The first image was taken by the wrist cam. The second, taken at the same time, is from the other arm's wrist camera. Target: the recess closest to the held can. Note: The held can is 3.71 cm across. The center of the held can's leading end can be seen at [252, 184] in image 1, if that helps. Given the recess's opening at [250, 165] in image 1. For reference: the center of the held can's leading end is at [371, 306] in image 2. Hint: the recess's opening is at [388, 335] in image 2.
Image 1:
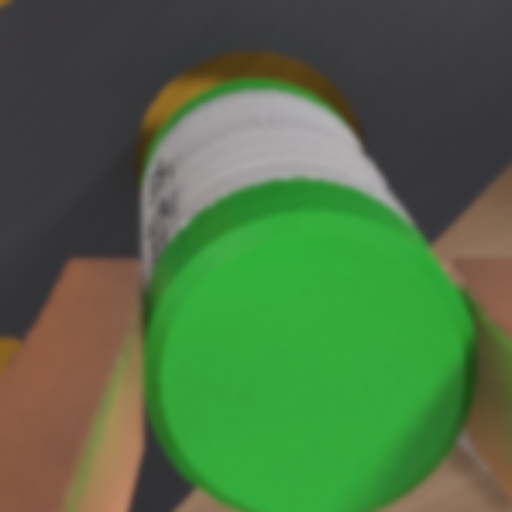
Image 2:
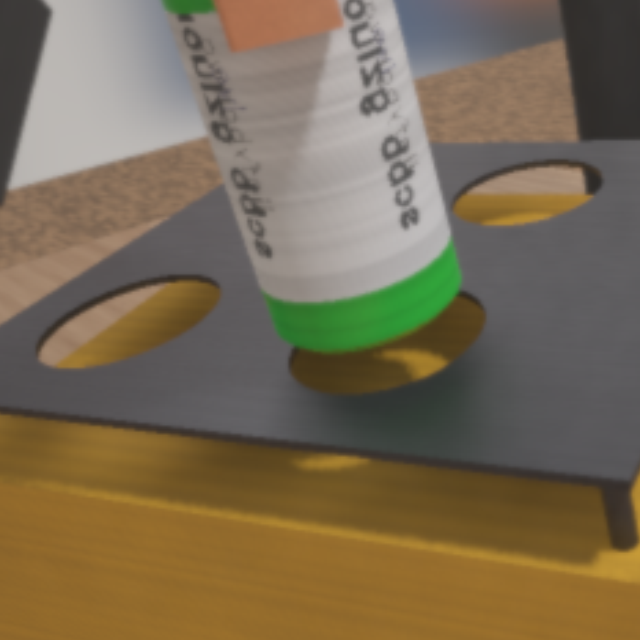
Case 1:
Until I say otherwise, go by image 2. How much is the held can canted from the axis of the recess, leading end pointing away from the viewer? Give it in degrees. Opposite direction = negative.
0.1

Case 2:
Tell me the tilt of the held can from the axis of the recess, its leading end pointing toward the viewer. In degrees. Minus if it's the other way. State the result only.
-0.1

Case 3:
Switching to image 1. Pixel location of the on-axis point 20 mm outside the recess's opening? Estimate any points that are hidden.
[260, 196]

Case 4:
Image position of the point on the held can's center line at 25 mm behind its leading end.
[265, 228]

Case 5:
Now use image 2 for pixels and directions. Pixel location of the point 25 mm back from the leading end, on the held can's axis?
[338, 192]

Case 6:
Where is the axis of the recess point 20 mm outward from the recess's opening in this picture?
[362, 248]

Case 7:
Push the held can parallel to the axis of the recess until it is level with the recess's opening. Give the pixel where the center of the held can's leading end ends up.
[380, 337]

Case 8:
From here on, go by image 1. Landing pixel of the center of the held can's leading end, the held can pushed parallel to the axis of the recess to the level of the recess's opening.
[249, 173]
